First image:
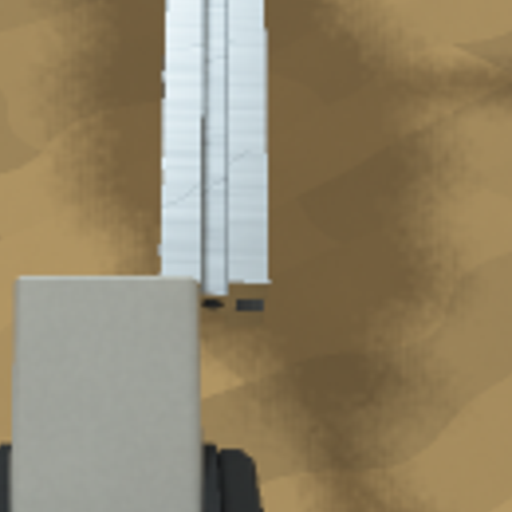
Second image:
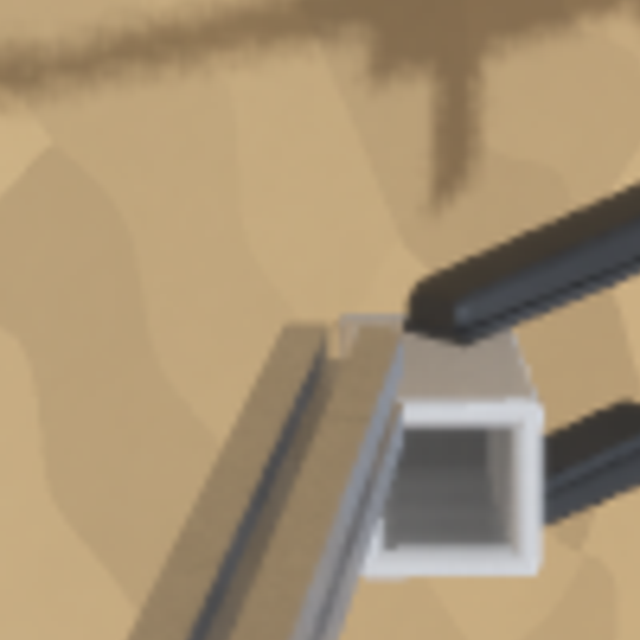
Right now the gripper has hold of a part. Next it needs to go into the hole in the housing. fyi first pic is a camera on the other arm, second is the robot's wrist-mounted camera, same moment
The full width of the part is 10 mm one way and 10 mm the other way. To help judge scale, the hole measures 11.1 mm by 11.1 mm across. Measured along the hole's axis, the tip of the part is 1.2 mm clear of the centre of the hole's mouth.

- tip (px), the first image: (212, 304)
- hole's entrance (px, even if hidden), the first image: (106, 295)
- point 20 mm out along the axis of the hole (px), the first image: (106, 82)
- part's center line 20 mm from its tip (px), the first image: (213, 115)
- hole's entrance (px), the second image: (447, 490)
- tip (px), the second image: (344, 383)
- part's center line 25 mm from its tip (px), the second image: (303, 482)
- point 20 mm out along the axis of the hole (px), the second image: (473, 586)
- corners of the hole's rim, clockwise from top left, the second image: (382, 428), (514, 427), (511, 551), (381, 552)
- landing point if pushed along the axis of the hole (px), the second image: (343, 378)
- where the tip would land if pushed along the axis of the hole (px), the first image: (212, 317)
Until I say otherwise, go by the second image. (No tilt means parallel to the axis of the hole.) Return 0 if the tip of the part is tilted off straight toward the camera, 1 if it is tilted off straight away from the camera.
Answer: 1
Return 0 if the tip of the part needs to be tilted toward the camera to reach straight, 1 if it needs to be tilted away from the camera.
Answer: 0
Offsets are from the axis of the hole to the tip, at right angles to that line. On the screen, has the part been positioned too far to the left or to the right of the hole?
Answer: It has been positioned too far to the left.
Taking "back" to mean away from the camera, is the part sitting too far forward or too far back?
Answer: too far forward
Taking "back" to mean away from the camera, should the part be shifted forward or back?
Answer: back
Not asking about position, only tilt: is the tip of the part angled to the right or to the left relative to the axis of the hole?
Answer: right
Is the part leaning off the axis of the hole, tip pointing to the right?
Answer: yes
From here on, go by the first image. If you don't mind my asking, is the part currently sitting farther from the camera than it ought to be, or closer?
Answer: farther
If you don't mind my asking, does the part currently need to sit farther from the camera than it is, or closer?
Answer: closer
